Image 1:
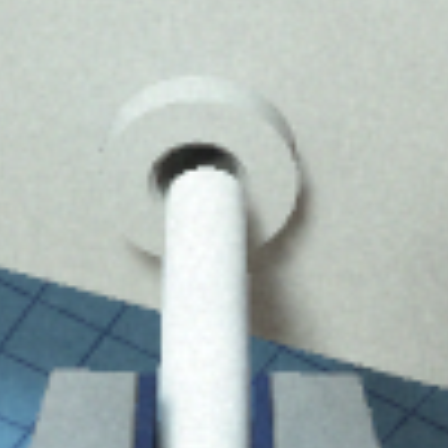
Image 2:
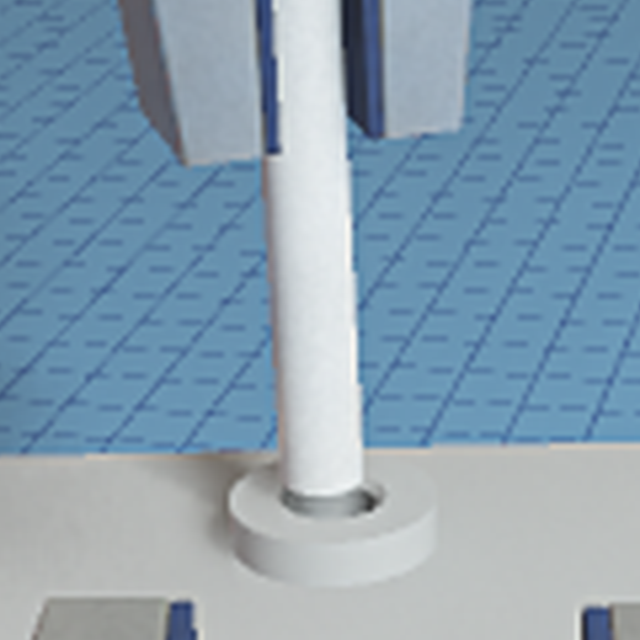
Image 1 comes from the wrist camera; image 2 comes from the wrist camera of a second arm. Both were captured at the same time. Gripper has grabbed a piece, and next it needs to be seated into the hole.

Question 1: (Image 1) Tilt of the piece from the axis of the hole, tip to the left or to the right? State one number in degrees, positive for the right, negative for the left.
-0.4
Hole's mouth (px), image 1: [198, 184]
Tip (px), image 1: [206, 200]
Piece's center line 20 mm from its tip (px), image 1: [205, 339]
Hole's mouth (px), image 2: [332, 495]
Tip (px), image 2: [321, 477]
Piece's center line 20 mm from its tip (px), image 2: [309, 263]
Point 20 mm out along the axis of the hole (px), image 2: [323, 282]
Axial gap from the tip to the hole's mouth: 2 mm
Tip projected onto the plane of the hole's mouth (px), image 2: [322, 494]
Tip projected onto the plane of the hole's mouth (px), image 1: [206, 190]
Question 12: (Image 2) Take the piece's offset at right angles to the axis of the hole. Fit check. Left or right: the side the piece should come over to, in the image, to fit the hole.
Right
